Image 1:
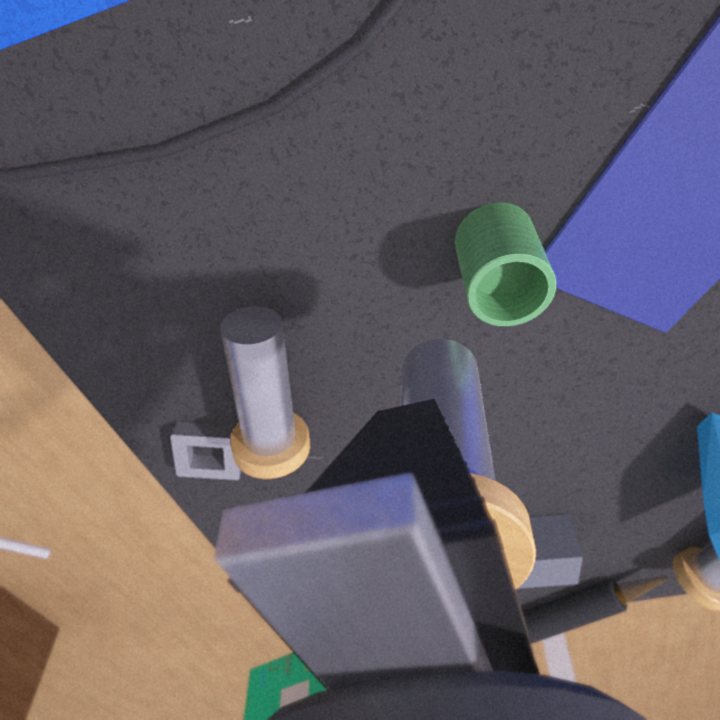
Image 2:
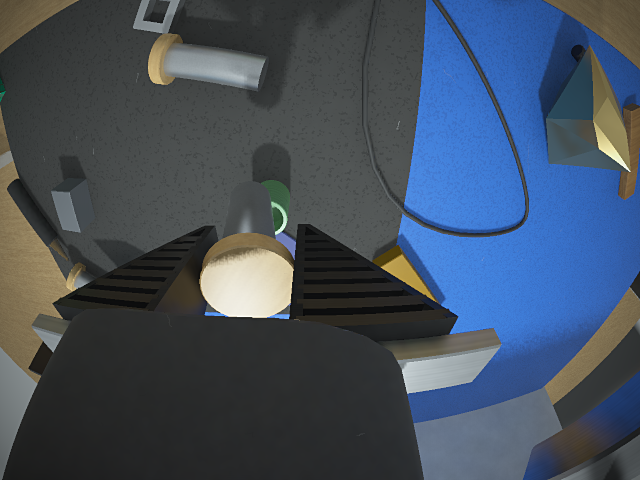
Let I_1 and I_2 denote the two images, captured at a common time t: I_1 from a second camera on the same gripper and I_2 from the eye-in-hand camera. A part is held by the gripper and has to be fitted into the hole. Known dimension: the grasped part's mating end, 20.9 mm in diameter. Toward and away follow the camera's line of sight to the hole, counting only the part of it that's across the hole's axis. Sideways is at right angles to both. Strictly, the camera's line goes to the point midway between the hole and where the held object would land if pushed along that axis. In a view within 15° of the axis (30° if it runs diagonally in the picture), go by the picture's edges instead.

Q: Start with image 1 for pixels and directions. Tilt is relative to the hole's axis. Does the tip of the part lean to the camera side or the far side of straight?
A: It leans to the far side, by 10°.
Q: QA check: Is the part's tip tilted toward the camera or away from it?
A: The tip is tilted 10° away from the camera.
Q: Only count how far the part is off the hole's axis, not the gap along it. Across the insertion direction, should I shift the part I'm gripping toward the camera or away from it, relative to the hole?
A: I should shift it toward the camera.
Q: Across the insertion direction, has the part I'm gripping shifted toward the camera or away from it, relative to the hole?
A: It has shifted away from the camera.
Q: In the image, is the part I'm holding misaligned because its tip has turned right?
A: Yes
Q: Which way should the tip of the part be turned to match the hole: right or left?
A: Left
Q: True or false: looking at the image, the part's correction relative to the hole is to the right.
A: True
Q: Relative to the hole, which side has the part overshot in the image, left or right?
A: Left
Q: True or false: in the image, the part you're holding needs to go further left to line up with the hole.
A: False
